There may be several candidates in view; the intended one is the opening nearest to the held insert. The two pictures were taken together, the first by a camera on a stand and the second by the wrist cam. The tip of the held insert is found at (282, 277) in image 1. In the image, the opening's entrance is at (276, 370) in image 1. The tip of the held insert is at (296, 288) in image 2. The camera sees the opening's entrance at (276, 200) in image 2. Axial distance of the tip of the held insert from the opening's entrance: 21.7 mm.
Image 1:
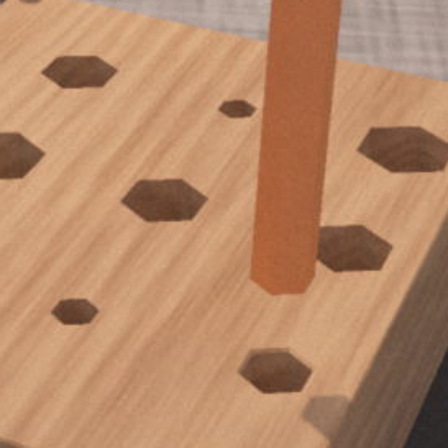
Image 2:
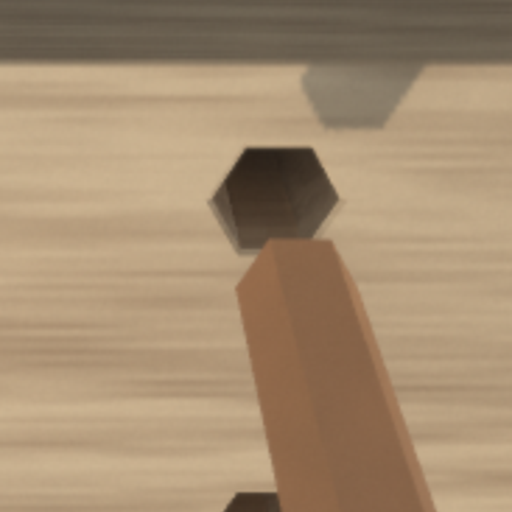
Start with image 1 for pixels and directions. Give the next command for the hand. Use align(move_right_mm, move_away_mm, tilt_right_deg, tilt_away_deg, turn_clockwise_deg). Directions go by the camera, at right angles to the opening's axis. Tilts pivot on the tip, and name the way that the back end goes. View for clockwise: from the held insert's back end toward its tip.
align(0.4, -0.6, 0, 0, 0)
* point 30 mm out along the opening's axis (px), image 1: (287, 243)
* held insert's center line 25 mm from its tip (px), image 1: (292, 166)
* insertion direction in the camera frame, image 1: [-0.04, 0.88, 0.47]
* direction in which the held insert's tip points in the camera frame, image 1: [-0.04, 0.89, 0.46]
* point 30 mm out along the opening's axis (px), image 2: (312, 319)
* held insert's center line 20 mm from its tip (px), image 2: (322, 381)
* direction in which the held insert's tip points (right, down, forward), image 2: [-0.01, -0.47, 0.88]
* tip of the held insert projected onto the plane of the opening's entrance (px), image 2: (272, 205)
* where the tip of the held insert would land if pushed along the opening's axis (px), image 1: (274, 368)
